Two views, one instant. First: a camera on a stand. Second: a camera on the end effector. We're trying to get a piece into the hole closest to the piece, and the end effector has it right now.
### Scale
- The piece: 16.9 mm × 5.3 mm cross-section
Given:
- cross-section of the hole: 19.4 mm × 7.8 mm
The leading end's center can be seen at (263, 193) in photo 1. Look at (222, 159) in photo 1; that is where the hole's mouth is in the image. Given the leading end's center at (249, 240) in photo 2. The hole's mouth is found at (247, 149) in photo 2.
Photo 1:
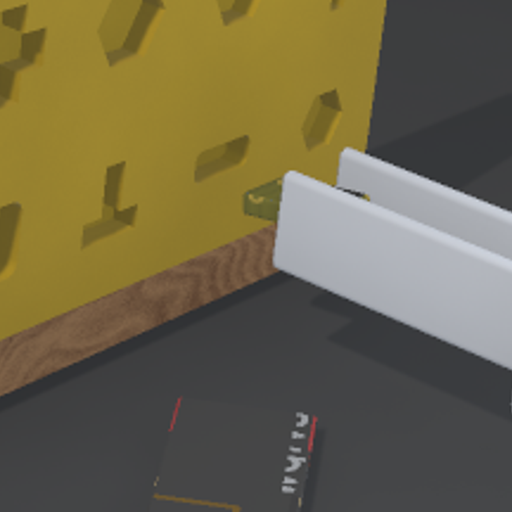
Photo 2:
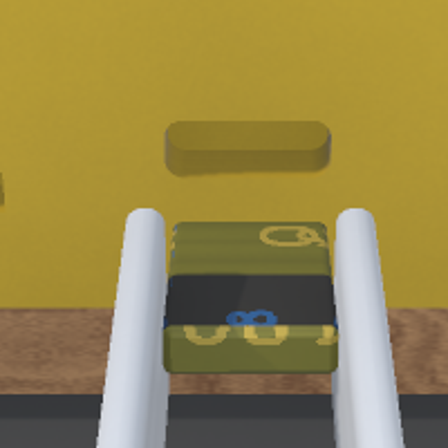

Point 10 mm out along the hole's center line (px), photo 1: (256, 173)
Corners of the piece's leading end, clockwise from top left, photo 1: (242, 194), (284, 177), (284, 192), (242, 210)
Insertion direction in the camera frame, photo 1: [-0.82, -0.29, 0.49]
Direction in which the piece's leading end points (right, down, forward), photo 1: [-0.84, -0.16, 0.52]
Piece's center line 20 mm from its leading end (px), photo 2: (250, 333)
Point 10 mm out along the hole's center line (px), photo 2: (247, 196)
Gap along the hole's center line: 12.4 mm
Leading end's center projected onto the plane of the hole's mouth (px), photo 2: (249, 179)
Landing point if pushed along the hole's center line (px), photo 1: (220, 175)
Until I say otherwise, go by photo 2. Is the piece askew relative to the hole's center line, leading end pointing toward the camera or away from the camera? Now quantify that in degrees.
Away, 8°
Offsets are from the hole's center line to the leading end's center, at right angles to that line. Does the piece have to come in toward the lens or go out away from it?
in
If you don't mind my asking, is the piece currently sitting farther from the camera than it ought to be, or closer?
farther
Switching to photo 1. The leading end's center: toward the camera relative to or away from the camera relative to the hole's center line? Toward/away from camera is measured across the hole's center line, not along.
Away
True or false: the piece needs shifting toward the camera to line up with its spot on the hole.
True
